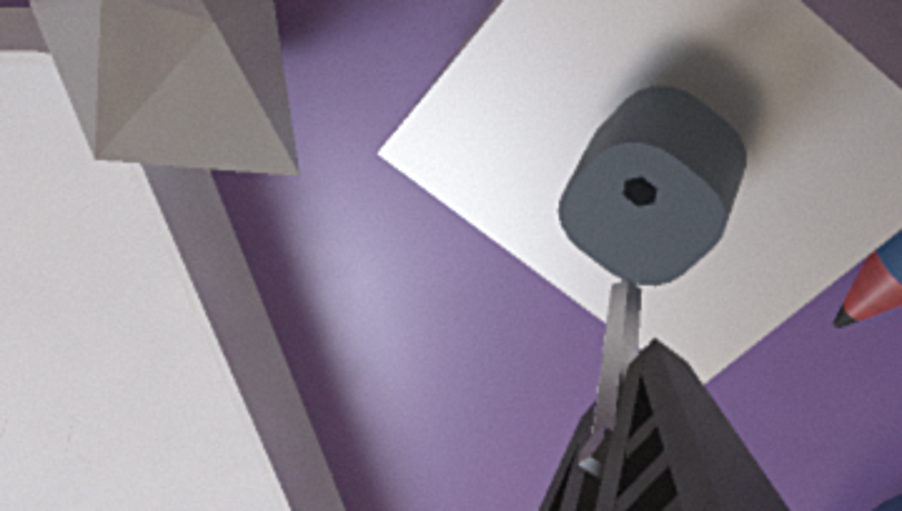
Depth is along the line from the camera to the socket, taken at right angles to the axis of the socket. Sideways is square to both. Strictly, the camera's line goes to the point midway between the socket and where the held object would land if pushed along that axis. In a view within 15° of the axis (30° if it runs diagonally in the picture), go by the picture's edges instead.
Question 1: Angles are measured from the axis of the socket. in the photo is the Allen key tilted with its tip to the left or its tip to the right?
left

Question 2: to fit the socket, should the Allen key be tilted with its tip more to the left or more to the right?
right

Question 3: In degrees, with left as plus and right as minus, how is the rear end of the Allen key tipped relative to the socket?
-6.5°

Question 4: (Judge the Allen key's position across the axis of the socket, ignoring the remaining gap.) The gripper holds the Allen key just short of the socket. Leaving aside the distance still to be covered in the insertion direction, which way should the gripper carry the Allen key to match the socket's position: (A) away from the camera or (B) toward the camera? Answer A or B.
B

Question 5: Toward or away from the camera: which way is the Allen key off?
Away from the camera

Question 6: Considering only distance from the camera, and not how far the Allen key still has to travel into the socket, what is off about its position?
It is too far from the camera

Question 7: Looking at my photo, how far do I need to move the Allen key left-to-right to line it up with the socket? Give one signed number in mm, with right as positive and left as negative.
-4 mm

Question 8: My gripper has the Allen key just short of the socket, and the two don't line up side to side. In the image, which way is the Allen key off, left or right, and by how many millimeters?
Right, 4 mm

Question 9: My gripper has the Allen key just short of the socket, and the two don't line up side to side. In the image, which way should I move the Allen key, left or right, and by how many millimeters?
Left, 4 mm

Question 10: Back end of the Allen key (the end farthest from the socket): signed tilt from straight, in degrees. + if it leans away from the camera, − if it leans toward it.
-19.3°

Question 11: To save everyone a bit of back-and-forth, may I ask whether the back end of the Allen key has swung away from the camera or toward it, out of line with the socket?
Toward
